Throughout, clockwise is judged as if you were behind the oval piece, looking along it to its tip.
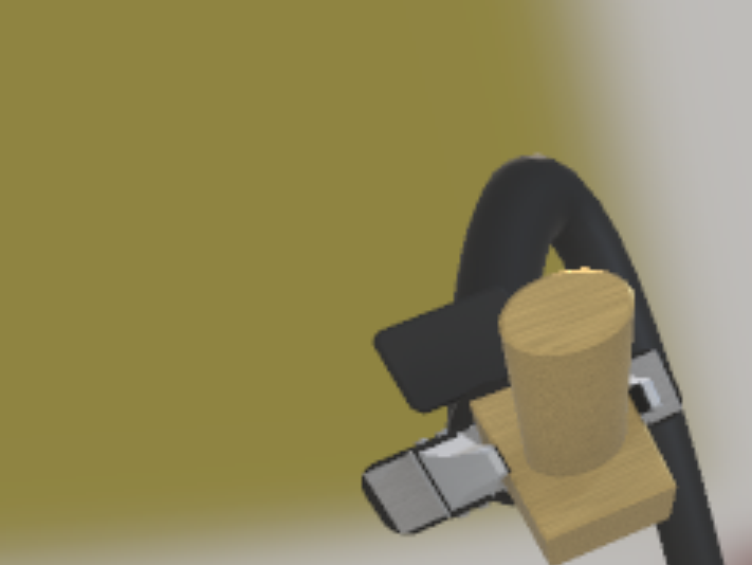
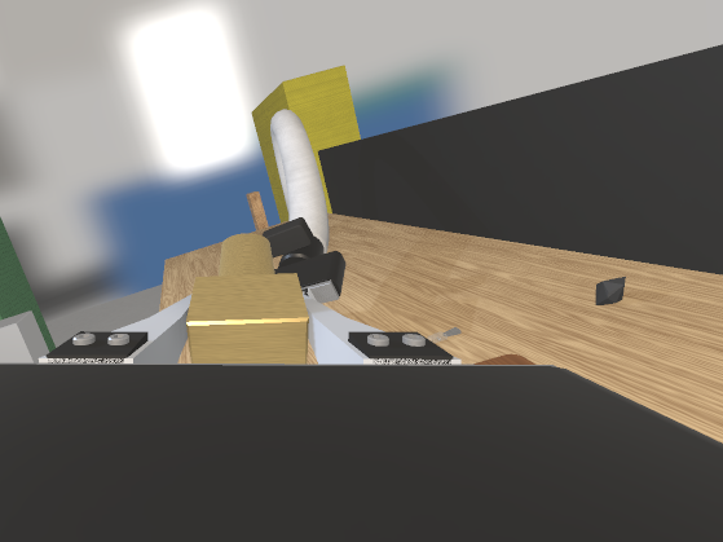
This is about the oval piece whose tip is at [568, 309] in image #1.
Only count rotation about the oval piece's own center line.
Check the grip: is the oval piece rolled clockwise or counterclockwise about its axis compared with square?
counterclockwise
